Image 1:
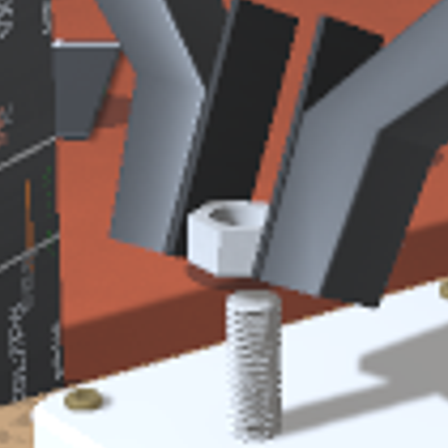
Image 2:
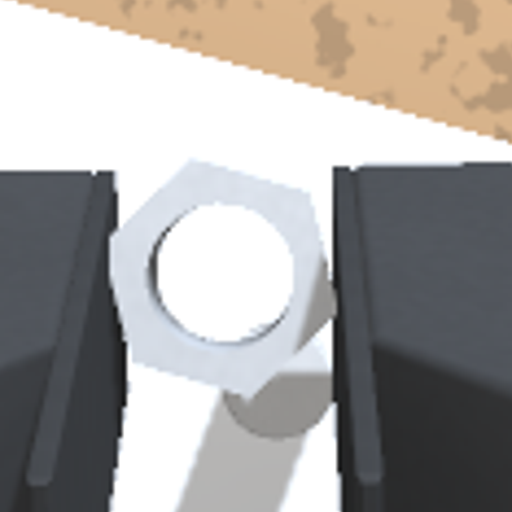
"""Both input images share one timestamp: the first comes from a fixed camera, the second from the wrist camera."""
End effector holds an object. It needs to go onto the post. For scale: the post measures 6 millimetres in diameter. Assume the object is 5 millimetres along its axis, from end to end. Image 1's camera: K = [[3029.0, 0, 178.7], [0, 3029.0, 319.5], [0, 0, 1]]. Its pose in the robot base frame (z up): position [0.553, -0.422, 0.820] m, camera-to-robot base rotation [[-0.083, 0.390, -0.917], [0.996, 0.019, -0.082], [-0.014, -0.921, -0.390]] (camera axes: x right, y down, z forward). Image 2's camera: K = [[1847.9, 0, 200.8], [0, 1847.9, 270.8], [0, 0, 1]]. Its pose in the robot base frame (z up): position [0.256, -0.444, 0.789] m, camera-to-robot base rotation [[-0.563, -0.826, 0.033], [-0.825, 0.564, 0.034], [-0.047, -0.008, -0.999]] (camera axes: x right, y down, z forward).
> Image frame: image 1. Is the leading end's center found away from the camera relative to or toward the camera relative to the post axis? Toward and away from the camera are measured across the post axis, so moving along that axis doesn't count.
Toward

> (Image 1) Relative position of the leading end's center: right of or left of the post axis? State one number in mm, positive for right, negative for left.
-1.5

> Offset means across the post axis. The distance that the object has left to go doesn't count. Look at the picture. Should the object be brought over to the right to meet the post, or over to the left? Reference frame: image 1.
right
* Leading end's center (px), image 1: (239, 262)
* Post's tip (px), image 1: (253, 298)
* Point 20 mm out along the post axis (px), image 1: (253, 123)
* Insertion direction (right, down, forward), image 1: [0.01, 0.92, 0.39]
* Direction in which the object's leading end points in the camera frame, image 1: [-0.04, 0.93, 0.35]
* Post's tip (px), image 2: (278, 383)
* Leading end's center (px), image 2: (225, 272)
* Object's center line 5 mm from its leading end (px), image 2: (220, 278)
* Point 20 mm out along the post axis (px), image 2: (275, 409)
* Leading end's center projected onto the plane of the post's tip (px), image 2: (230, 273)
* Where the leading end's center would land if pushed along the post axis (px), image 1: (239, 320)

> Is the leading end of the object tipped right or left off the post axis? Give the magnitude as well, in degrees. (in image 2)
0.8° right
